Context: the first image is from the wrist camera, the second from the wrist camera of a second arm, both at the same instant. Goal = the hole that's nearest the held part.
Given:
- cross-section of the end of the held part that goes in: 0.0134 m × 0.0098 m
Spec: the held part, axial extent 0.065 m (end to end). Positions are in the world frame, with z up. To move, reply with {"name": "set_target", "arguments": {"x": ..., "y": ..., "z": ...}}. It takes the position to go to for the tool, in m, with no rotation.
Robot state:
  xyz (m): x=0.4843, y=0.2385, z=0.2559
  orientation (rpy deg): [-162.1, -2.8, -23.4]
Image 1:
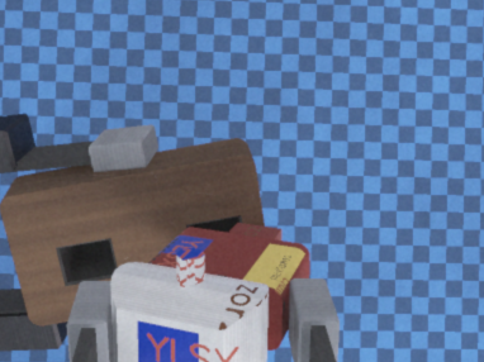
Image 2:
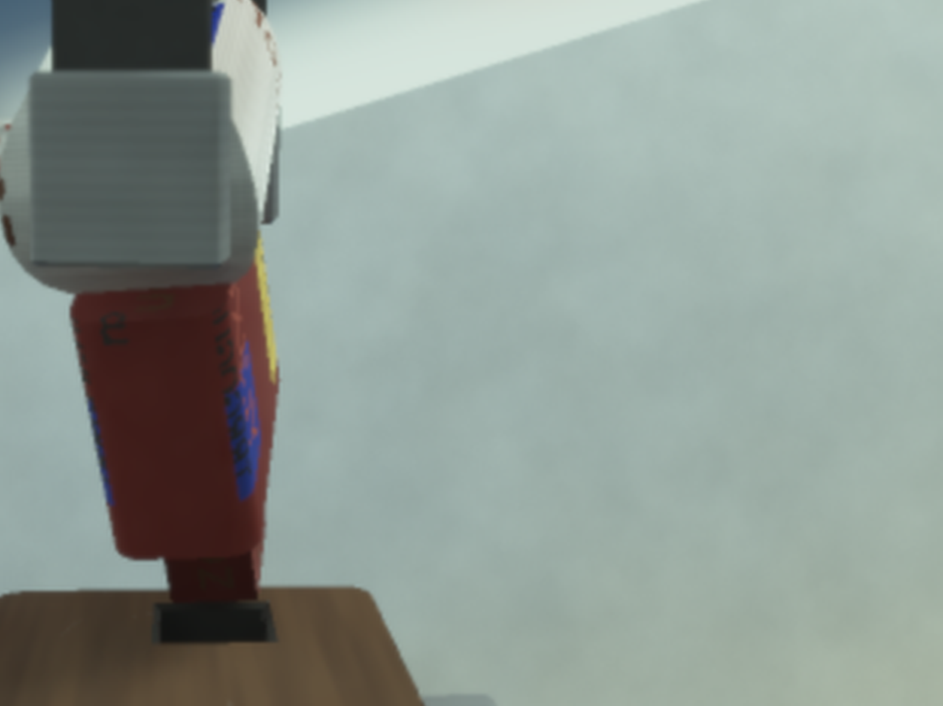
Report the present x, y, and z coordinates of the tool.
x=0.4843, y=0.2385, z=0.2559
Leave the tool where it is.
{"name": "set_target", "arguments": {"x": 0.4843, "y": 0.2385, "z": 0.2559}}
